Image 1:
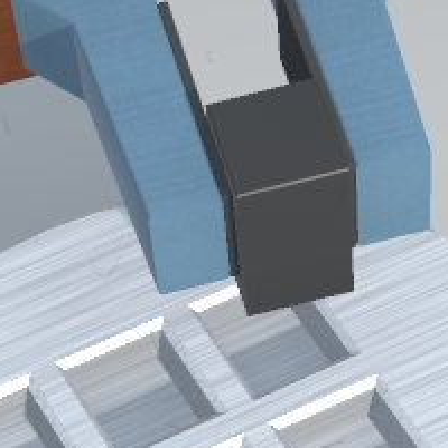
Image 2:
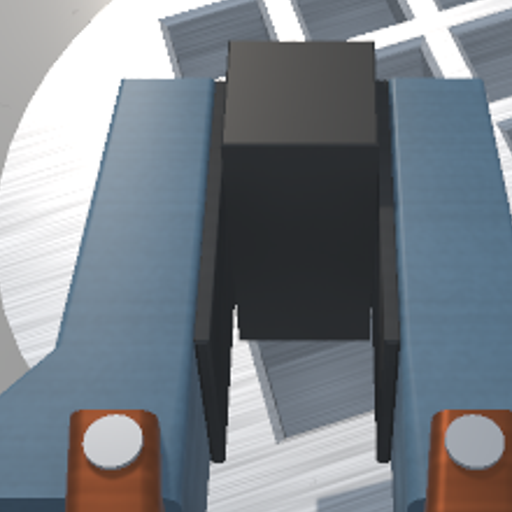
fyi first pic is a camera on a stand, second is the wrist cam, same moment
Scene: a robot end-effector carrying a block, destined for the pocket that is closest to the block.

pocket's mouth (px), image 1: (274, 328)
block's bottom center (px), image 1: (285, 259)
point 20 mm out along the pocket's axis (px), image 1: (287, 250)
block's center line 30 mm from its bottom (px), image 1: (277, 146)
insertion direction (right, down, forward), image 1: [0.07, 0.64, 0.77]
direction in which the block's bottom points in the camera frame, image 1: [0.20, 0.57, 0.79]
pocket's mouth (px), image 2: (326, 364)
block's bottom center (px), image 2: (305, 289)
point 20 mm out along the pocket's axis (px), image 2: (301, 276)
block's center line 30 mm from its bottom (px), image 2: (301, 107)
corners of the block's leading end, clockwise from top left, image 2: (244, 241), (366, 241), (369, 342), (239, 342)
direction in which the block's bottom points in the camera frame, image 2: [0.00, 0.65, 0.76]
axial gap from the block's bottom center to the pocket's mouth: 18 mm
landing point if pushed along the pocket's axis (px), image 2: (326, 365)
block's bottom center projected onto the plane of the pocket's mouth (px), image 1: (273, 327)
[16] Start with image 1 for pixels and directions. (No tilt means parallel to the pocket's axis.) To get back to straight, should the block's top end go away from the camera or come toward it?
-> Away
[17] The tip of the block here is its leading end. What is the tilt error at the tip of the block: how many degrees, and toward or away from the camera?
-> 5.6° away from the camera
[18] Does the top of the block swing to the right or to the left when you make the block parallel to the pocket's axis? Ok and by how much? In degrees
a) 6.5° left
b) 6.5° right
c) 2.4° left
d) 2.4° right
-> b
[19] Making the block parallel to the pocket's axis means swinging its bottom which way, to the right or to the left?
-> left
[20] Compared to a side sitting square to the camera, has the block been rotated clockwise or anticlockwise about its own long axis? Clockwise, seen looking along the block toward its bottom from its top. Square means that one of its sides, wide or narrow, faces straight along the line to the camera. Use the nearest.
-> anticlockwise
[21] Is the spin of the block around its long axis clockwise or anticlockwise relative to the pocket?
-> clockwise
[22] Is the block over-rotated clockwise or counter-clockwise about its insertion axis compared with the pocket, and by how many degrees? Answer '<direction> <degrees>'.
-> clockwise 15.3
